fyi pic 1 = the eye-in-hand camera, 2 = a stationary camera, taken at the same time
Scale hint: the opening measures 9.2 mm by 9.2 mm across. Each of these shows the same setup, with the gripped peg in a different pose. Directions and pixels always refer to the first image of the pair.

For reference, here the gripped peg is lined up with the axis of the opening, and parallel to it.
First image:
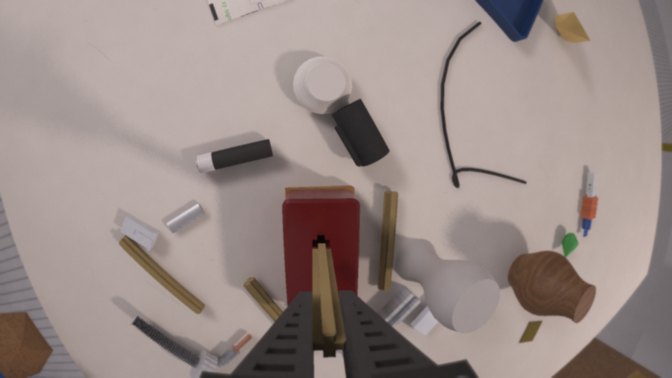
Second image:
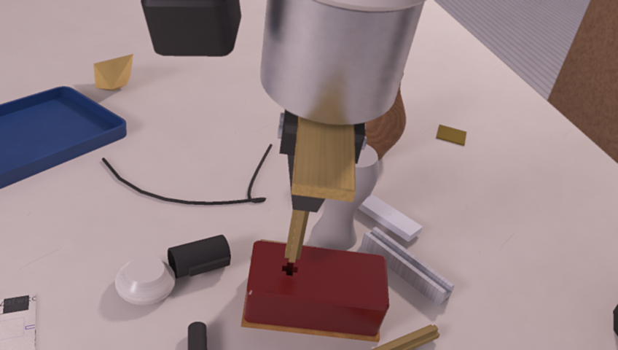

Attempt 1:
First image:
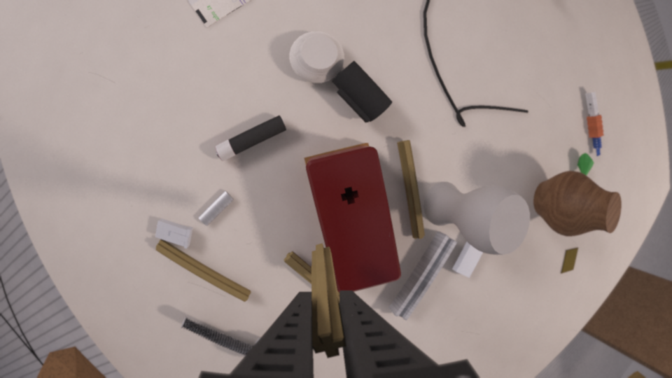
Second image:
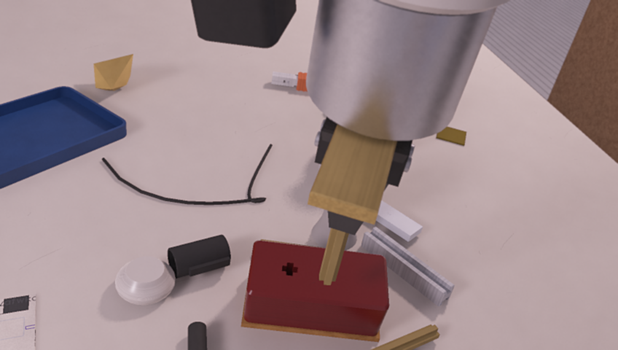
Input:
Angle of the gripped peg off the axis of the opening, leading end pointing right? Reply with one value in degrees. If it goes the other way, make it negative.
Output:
-1

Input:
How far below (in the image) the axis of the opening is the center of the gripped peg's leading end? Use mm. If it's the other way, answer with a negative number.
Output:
23
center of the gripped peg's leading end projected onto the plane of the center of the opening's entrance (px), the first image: (320, 236)
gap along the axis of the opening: 23 mm

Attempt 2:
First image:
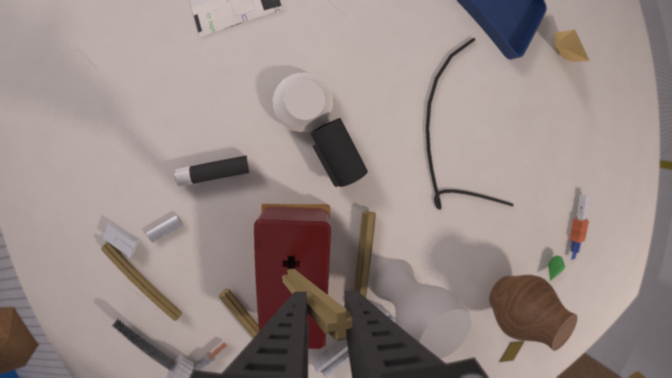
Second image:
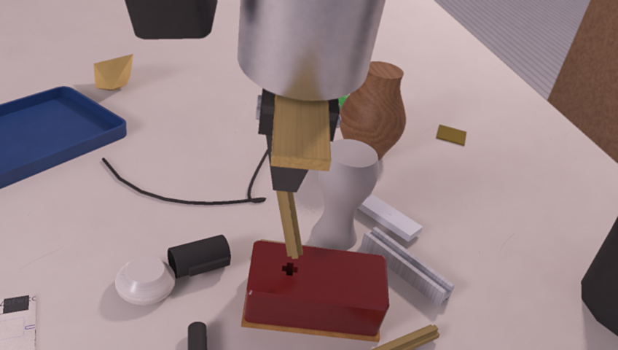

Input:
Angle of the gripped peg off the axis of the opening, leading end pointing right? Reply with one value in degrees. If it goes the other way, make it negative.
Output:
-12

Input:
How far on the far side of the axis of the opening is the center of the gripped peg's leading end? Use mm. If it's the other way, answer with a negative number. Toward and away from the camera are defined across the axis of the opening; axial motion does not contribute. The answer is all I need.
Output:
1
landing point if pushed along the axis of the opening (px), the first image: (292, 266)
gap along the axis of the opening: 13 mm

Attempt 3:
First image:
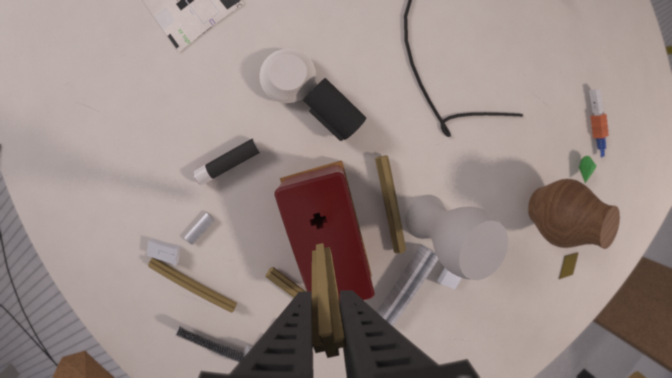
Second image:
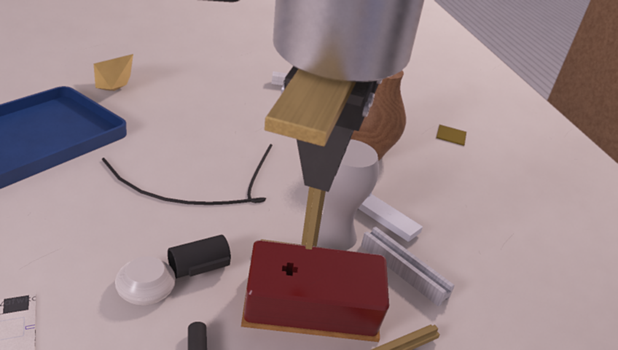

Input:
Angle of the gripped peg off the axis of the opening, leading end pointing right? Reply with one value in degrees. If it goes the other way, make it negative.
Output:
-3

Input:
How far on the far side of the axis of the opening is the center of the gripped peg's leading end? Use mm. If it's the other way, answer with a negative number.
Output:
7
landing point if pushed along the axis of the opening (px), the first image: (323, 233)
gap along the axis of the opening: 24 mm
